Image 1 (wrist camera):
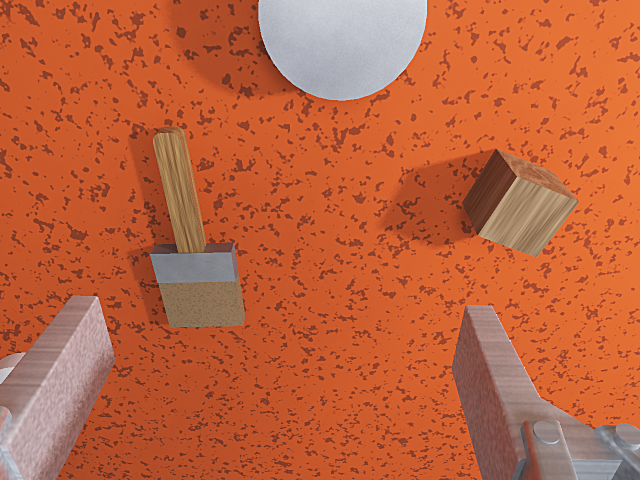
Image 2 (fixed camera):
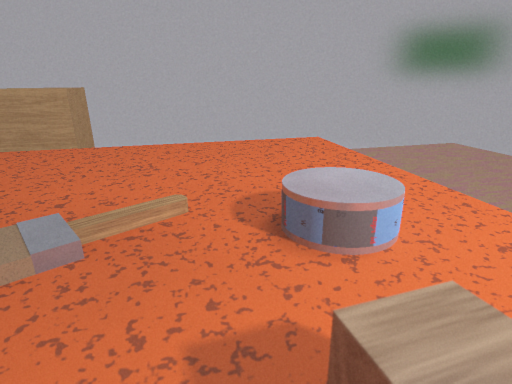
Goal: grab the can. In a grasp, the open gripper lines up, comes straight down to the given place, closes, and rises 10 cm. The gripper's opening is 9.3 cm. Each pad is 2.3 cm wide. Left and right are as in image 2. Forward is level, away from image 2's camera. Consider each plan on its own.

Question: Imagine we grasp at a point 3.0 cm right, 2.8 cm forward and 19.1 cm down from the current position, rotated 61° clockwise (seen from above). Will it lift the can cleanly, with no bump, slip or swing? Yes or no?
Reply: Yes

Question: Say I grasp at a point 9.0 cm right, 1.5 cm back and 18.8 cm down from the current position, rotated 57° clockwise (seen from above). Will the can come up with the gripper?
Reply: No.

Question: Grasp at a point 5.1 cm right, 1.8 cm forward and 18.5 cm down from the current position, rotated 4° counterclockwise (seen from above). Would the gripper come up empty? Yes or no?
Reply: No

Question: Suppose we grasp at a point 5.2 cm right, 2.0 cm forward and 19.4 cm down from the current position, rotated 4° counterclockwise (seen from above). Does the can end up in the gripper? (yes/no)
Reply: yes

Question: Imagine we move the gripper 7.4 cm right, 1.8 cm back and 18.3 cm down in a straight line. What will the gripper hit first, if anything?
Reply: The can

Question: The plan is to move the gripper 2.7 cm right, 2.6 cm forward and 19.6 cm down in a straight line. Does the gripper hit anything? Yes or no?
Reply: Yes

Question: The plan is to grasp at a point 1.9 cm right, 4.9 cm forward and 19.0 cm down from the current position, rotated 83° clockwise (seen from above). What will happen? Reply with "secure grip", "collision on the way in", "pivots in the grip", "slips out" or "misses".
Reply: slips out

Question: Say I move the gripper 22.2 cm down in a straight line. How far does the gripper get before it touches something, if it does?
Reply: About 21.0 cm

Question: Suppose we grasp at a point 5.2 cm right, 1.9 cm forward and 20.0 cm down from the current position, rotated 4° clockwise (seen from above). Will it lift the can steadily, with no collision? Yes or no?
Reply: Yes

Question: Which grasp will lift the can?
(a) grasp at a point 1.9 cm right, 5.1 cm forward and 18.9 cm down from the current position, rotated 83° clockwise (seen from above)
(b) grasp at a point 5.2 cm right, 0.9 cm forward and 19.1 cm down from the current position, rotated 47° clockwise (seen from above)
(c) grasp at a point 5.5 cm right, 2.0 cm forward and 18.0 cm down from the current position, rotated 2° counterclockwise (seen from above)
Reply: (c)

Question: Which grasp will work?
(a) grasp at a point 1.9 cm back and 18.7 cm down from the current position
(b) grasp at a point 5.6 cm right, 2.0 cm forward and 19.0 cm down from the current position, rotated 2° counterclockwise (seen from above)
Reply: (b)
